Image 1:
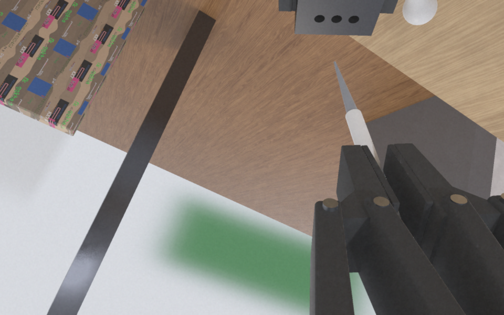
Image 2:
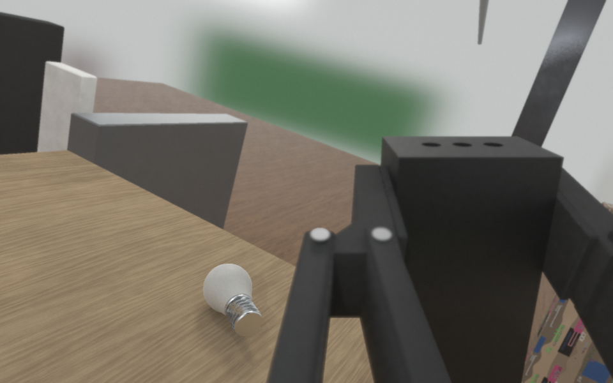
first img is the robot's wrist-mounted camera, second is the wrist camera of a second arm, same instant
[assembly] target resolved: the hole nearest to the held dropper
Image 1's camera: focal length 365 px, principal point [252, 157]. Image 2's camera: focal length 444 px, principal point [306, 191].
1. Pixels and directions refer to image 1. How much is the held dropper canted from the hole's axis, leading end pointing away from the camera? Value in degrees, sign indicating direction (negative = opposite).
17
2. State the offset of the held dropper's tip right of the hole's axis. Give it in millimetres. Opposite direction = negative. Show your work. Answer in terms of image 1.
Leading end at [334, 62], hole at [336, 19]
Gap along the axis ≈ 29.9 mm
Pushed straight in, it lands at [333, 19]
Its miss has a component of 3.1 px left
Scale that way ≈ 1.81 px/mm
Offset = 3.1 / 1.81 = 1.7 mm
Final answer: -1.7
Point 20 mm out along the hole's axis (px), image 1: [337, 47]
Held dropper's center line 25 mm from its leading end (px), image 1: [344, 91]
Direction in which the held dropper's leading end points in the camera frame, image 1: [-0.06, -0.75, 0.66]
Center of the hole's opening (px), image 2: [462, 144]
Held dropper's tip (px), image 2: [479, 43]
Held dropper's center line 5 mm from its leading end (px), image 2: [481, 26]
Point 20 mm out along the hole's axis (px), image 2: [469, 78]
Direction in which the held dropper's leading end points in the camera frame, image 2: [0.13, 0.79, 0.60]
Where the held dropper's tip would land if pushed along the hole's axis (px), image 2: [467, 144]
